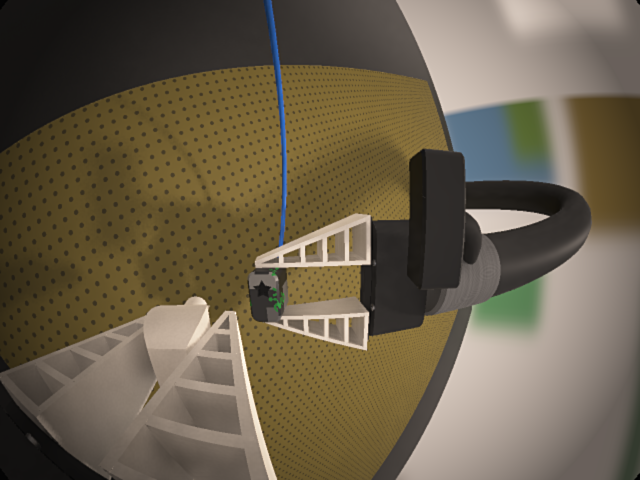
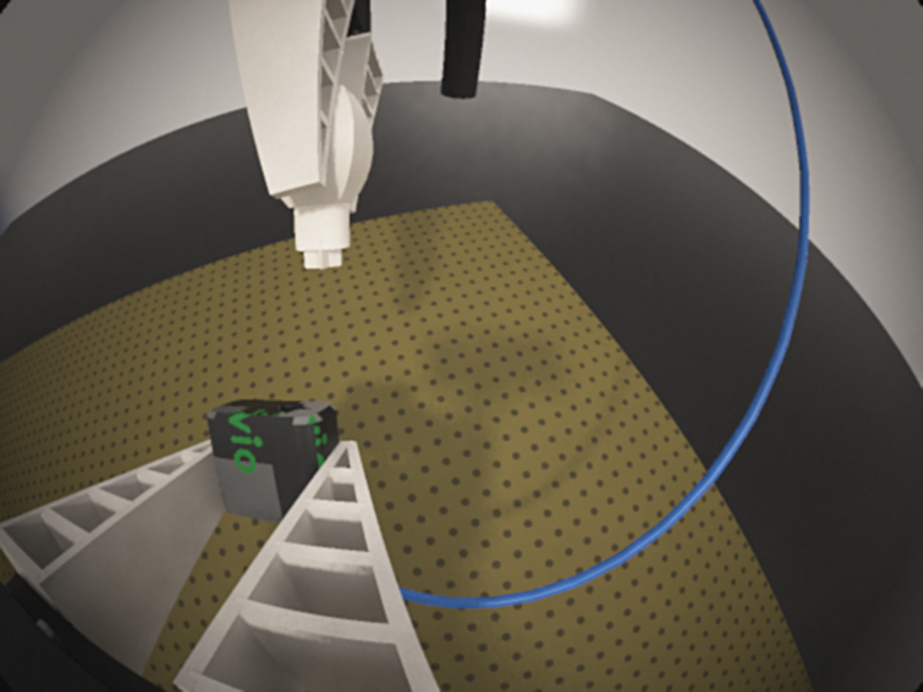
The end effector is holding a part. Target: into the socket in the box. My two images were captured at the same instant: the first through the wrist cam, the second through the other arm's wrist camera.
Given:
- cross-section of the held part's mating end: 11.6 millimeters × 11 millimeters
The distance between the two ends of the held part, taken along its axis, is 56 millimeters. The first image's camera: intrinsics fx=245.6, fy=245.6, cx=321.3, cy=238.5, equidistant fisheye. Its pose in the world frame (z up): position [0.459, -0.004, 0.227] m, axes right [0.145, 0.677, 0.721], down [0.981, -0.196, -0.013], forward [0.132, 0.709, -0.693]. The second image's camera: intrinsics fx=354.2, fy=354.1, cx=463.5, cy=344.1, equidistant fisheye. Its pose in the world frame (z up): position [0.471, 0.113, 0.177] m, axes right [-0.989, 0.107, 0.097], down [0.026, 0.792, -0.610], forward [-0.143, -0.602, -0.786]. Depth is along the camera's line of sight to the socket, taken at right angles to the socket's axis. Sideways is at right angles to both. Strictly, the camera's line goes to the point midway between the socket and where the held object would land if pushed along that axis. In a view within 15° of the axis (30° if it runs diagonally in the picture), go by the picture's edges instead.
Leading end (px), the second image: (323,265)

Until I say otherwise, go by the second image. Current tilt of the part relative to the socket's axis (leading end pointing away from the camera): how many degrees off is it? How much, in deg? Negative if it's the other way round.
19.1

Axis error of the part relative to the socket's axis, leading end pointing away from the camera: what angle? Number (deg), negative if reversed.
19.1
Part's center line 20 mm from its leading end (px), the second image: (321,203)
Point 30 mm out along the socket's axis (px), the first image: (247,308)

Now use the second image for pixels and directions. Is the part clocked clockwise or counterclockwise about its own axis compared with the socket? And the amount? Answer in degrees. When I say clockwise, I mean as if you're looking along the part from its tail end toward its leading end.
Clockwise, 0.3 degrees

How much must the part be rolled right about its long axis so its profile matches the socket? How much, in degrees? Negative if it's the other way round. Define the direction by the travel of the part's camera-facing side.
0.3
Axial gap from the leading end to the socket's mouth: 40.2 mm
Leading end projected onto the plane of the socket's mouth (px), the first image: (229,285)
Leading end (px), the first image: (199,309)

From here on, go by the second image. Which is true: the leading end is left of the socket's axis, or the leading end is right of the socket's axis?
Right

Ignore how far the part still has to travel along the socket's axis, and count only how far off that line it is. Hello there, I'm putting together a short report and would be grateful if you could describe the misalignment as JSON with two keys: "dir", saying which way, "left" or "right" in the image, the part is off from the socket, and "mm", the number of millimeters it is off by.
{"dir": "right", "mm": 11.4}

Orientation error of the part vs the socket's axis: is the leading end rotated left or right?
Right

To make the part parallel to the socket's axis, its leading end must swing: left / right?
Left
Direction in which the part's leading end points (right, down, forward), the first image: [-0.29, -0.08, 0.95]
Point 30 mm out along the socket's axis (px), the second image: (284,292)
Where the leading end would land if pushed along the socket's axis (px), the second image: (326,392)
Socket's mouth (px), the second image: (289,407)

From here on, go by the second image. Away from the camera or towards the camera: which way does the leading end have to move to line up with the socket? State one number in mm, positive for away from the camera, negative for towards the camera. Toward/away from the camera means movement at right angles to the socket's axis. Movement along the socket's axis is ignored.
-19.6

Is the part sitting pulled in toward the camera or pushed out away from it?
Pushed out away from the camera, 19.6 mm.
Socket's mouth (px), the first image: (262,289)
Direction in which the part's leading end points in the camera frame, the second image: [-0.04, 0.92, 0.39]
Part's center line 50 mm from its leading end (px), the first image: (176,361)

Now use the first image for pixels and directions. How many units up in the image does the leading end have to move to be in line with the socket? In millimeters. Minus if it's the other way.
-1.8

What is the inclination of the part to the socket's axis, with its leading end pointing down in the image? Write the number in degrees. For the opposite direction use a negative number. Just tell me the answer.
3.1

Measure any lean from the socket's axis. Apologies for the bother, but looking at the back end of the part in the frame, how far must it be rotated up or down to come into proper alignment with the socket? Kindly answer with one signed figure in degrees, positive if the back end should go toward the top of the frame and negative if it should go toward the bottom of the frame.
-3.1°

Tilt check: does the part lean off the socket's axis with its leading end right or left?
Left
